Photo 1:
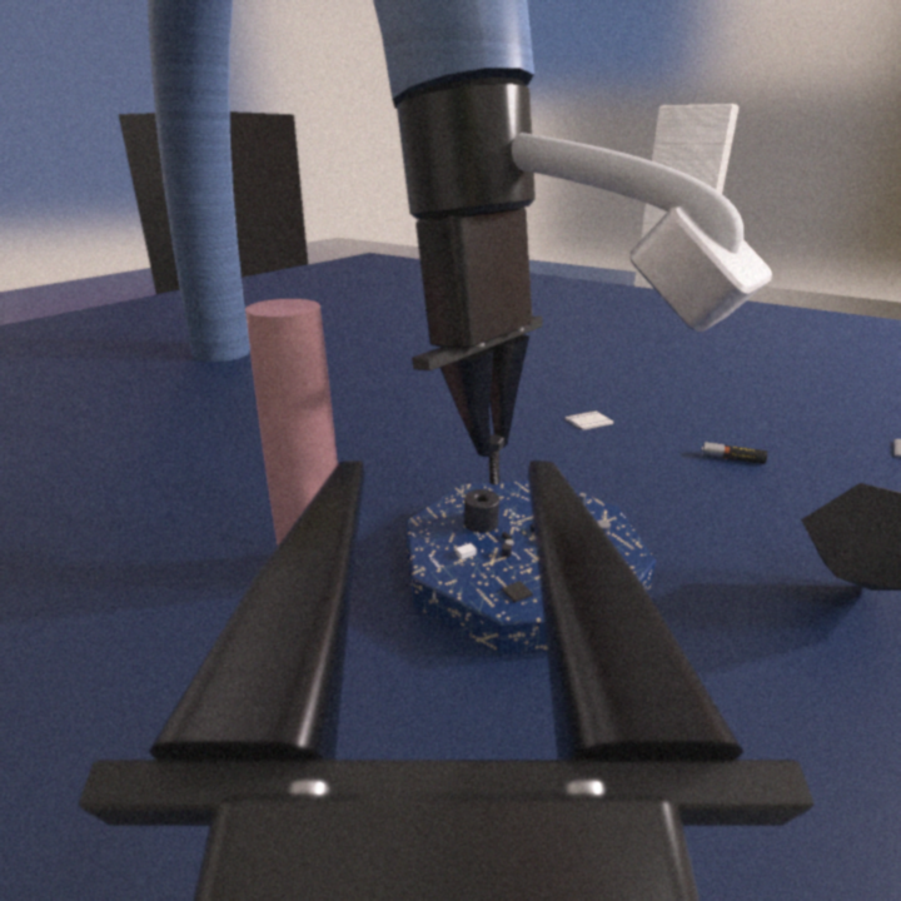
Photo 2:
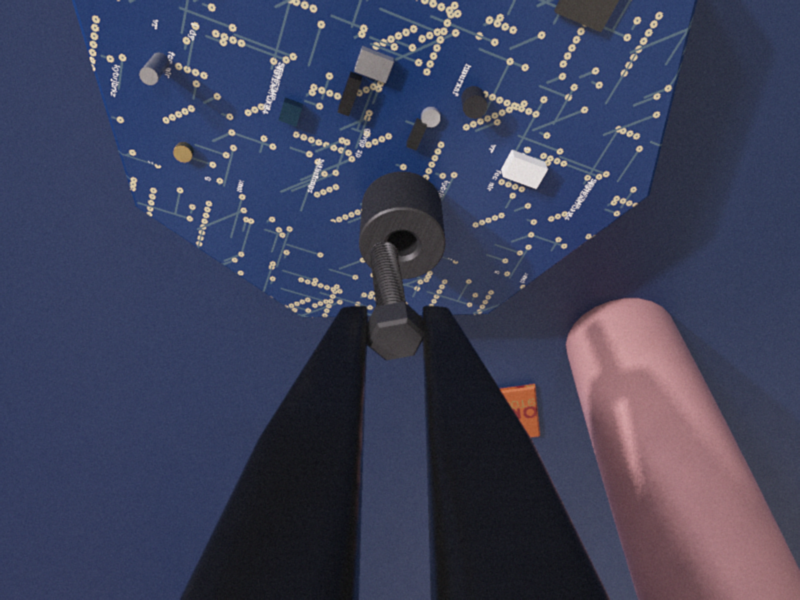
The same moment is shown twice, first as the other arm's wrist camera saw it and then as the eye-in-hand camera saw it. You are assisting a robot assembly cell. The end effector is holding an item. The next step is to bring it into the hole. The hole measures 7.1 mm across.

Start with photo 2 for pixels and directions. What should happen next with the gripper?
Tilt the item's tail end 6° to the left, pivoting on its tip. Move the item 4.1 mm to the right and 5.2 mm further from the camera. Then guide it straight in.
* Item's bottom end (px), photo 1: (494,482)
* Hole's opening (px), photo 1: (481,497)
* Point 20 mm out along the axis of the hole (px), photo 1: (483,466)
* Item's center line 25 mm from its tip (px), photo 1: (493,443)
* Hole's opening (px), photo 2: (402,245)
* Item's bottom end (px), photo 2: (383,252)
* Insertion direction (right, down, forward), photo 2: [0.00, -0.63, 0.78]
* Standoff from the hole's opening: 10.2 mm
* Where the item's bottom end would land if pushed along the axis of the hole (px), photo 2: (384,226)
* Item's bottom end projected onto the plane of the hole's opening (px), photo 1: (493,498)
